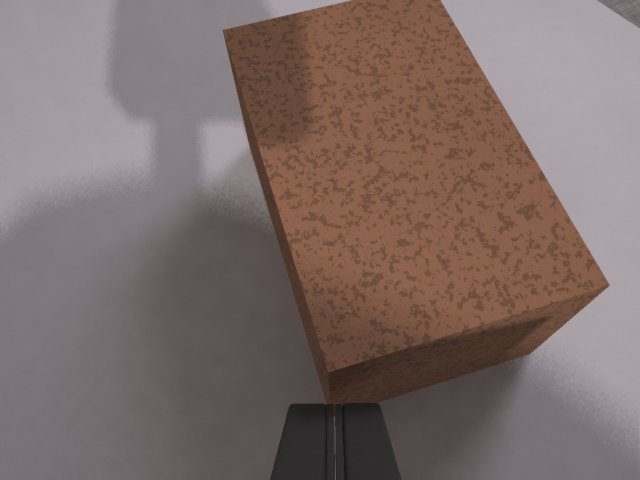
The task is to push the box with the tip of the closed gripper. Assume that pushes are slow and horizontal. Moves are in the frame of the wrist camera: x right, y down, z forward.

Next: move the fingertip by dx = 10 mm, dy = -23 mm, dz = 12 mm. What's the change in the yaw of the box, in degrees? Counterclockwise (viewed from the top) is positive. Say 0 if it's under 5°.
0

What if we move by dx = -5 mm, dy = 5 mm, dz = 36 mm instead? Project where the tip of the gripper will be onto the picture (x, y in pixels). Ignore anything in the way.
(313, 399)

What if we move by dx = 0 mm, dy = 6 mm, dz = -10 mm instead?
(336, 467)

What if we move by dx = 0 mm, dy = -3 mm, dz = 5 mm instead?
(334, 402)

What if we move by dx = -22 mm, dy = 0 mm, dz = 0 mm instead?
(234, 422)
